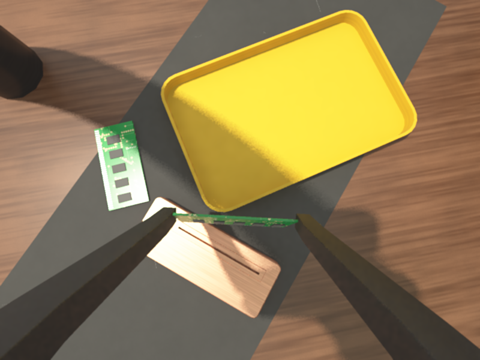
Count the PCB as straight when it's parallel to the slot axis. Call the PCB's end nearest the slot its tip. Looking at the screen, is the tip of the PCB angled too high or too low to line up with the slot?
Too low
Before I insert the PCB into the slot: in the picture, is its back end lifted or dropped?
Lifted
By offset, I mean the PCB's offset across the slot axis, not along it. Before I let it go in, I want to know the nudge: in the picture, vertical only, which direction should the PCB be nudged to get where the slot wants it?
Down
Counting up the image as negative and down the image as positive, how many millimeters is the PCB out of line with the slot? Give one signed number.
-23 mm
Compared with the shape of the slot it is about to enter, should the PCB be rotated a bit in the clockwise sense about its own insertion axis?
Yes
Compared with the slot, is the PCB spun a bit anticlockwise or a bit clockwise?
anticlockwise
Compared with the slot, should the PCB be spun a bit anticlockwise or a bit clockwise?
clockwise
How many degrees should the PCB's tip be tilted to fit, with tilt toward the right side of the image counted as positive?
5.2°
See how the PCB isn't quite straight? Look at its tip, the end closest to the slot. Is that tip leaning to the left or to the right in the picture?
Left
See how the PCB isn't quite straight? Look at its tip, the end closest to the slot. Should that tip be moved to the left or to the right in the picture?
Right
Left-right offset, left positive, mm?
-12 mm
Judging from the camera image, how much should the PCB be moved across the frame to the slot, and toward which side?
12 mm toward the left
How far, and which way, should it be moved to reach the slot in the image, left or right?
12 mm left
